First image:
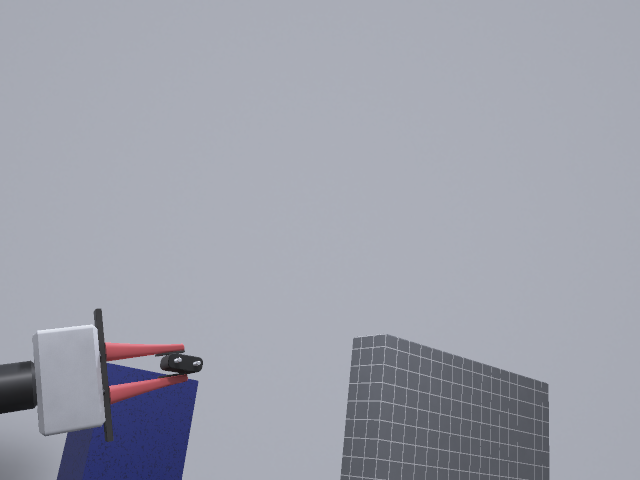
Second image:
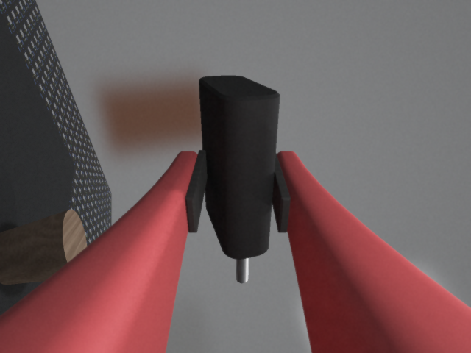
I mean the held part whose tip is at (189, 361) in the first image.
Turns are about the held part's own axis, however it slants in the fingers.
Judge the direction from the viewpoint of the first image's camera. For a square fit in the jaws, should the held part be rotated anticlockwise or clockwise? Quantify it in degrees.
Anticlockwise, 17°
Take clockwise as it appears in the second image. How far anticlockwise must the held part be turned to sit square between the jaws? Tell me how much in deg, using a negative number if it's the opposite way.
-17
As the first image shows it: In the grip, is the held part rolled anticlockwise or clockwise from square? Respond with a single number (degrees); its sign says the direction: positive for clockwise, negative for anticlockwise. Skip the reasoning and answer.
+17
